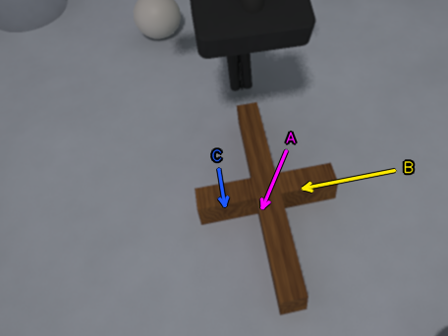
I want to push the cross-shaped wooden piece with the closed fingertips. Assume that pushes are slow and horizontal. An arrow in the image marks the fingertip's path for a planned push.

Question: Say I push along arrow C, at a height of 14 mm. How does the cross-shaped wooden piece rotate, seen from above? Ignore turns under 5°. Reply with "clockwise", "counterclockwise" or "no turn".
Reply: counterclockwise
